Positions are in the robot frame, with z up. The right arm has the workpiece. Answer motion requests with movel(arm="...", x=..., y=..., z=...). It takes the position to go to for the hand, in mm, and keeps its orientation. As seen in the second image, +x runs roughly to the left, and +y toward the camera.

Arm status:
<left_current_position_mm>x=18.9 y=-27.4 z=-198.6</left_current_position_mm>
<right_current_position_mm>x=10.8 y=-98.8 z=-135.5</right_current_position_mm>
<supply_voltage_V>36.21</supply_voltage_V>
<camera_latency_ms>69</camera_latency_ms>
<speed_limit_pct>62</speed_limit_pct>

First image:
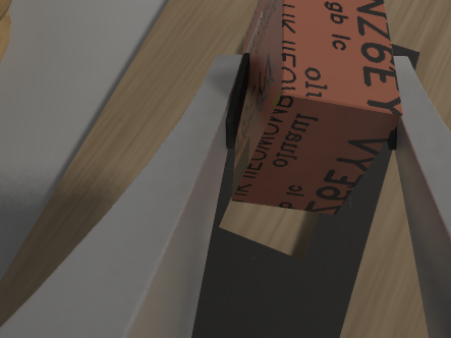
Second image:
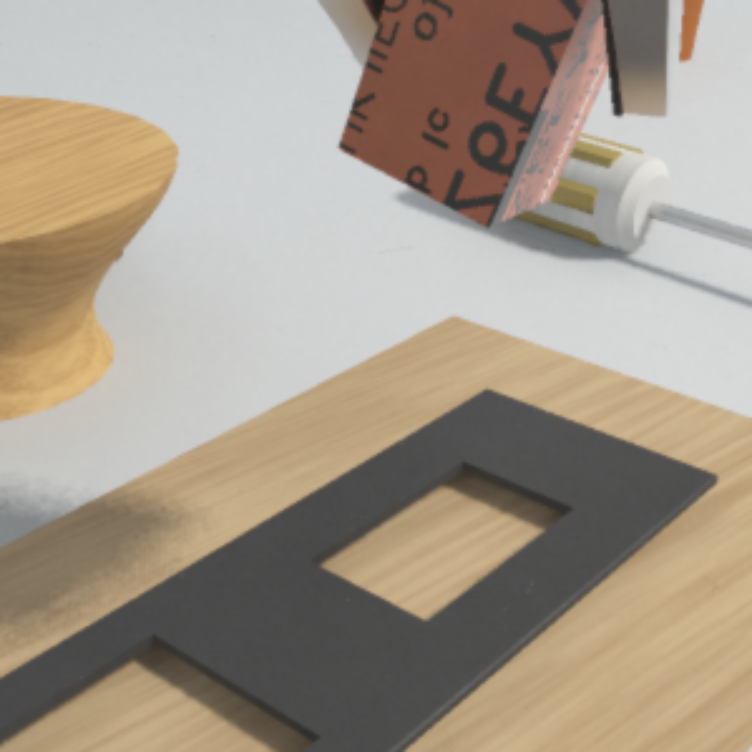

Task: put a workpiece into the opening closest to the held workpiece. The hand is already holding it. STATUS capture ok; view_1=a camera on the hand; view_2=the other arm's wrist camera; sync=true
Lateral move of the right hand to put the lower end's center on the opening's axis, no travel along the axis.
movel(arm="right", x=9.2, y=-108.1, z=-135.5)
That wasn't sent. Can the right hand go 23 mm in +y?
movel(arm="right", x=10.8, y=-75.8, z=-135.5)
